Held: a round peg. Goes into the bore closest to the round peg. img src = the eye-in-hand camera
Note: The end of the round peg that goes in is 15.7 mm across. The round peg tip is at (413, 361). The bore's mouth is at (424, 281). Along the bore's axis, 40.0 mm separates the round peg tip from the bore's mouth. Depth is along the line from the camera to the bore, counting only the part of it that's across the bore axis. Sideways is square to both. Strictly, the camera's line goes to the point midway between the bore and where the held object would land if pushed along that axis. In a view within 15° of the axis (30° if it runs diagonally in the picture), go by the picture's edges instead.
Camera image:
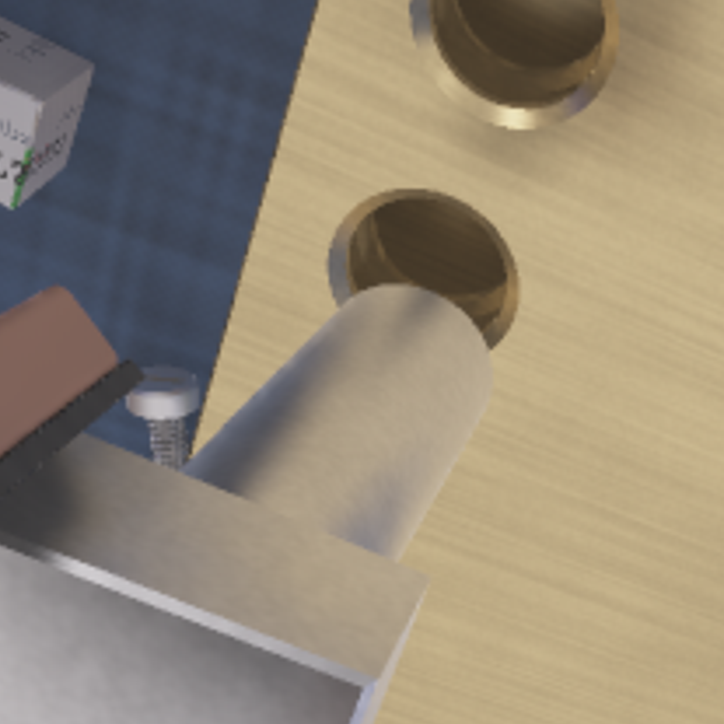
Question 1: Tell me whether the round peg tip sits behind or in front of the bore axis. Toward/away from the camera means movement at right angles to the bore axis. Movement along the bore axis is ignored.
in front
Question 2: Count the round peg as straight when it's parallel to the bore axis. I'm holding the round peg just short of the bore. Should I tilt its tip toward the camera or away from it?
Toward the camera.
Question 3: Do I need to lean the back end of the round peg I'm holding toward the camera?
No.
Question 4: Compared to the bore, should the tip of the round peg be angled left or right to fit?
Left.
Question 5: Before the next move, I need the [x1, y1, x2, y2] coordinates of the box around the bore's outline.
[342, 202, 505, 355]
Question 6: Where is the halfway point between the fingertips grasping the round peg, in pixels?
(195, 652)
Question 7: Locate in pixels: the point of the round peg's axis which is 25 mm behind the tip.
(335, 464)
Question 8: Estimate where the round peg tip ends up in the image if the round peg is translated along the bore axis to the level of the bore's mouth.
(473, 216)
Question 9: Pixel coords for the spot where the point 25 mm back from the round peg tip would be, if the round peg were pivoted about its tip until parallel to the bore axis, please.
(358, 492)
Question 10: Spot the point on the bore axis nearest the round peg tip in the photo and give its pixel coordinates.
(354, 436)
